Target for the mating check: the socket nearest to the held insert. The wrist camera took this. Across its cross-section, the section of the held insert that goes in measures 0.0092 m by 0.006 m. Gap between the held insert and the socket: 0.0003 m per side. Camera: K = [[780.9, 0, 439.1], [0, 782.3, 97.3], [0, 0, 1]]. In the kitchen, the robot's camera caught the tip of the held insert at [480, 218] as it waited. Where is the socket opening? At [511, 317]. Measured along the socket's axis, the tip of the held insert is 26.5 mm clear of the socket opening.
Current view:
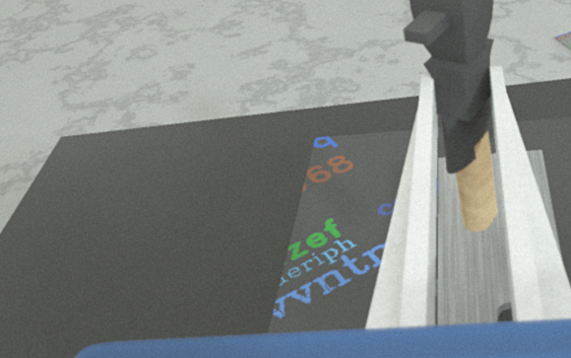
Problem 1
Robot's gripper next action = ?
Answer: Roll the held insert 30° counterclockwise, as seen from its back end. Move the held insert 5 mm right and 5 mm towards the camera. Then guide it straight in.

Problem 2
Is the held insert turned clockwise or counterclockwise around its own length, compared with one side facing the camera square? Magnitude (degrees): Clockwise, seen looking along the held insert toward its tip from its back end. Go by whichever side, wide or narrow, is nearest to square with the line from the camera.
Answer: Clockwise, 33°

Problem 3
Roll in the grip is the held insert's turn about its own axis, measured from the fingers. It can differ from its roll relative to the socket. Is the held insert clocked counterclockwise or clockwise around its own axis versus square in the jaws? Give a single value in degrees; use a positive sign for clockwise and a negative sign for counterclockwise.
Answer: +30

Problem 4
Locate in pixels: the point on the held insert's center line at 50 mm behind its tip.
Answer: [454, 14]

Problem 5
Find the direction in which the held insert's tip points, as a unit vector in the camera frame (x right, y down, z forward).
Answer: [0.12, 0.83, 0.55]

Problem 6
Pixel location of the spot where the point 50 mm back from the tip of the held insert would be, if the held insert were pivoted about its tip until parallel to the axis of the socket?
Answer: [460, 10]

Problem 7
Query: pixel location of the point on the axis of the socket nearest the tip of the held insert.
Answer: [505, 230]

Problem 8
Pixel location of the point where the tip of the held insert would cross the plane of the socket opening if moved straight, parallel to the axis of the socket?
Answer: [488, 304]
